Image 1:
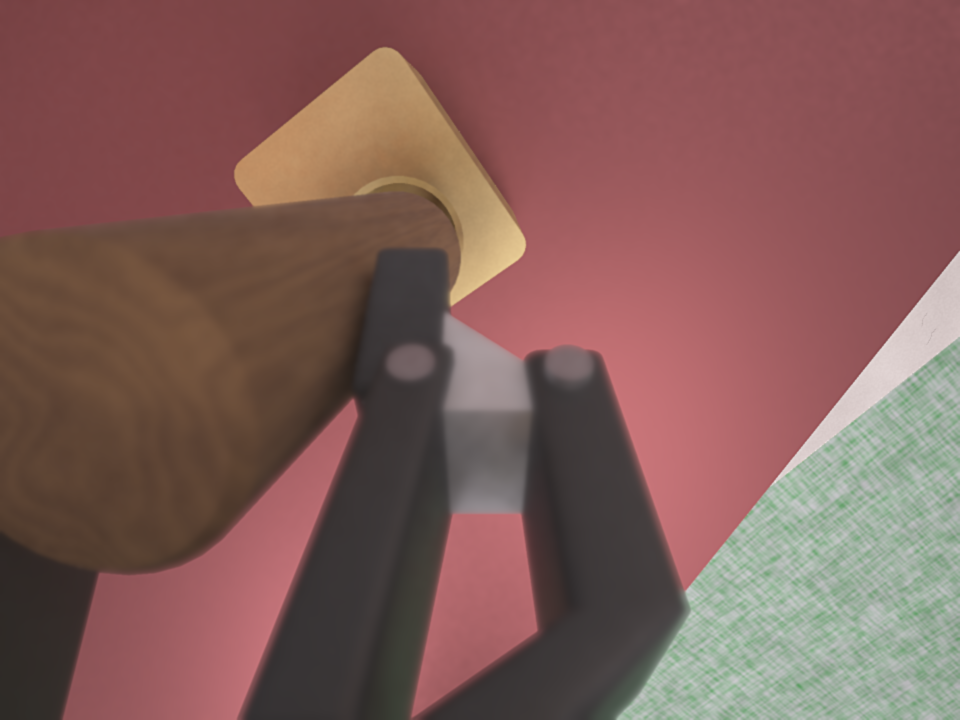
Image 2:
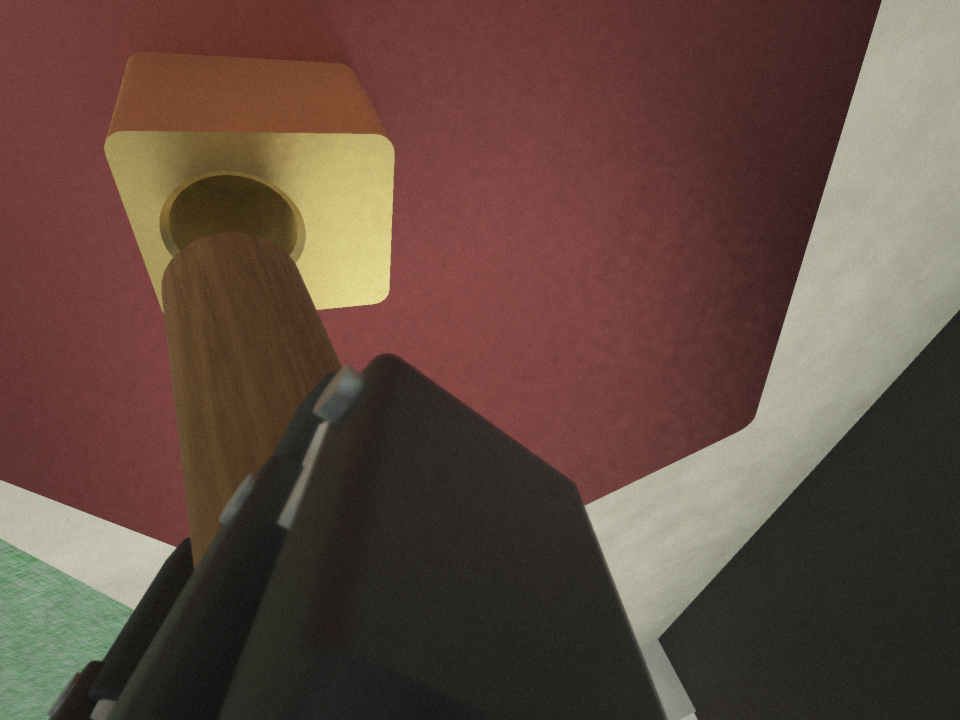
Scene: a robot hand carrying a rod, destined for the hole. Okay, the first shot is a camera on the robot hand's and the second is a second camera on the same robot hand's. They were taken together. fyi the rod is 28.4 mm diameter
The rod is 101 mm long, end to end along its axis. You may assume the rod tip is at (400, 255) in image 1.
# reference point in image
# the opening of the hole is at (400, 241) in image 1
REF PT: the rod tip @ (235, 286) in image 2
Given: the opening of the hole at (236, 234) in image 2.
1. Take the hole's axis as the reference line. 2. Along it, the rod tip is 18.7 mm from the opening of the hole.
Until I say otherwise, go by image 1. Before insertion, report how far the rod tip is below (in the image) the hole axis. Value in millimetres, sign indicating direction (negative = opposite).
0.1
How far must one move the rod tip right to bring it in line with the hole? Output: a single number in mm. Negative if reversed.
-2.3
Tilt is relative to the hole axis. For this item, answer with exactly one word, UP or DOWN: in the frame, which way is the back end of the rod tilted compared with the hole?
UP
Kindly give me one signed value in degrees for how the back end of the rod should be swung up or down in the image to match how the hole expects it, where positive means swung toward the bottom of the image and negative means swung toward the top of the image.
+3°
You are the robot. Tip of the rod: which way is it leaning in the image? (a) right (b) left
a
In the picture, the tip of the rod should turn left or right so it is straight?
left
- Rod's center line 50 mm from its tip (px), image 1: (320, 296)
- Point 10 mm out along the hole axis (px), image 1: (395, 248)
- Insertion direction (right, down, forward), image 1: [0.00, -0.34, 0.94]
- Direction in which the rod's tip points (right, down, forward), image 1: [0.13, -0.29, 0.95]
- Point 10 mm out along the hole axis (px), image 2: (238, 257)
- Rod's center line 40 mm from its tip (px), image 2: (270, 409)
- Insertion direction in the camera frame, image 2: [-0.34, -0.70, 0.63]
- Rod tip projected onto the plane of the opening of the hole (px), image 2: (232, 240)
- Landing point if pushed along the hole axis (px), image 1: (409, 241)
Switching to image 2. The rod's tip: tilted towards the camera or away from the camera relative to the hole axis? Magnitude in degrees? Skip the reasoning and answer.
Away, 5 degrees
